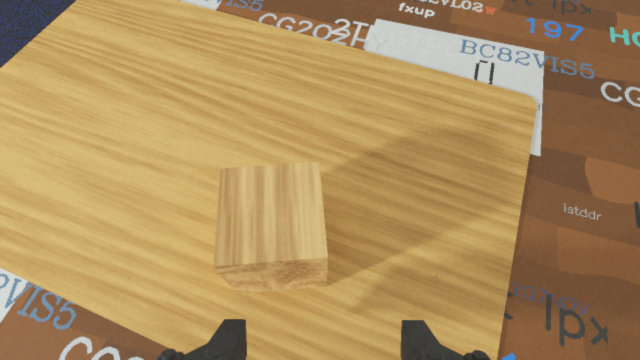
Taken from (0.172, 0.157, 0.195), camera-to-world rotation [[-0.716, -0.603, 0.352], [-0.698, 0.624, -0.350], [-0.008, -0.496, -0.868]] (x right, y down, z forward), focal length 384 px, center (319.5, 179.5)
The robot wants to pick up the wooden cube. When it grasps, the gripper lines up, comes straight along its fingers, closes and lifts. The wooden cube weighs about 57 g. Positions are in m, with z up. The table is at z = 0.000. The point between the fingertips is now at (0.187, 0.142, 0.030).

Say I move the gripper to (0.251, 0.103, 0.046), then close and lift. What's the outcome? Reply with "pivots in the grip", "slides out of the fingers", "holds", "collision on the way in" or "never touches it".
holds

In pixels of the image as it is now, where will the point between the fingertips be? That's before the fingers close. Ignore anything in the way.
(281, 163)

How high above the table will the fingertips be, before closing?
0.046 m
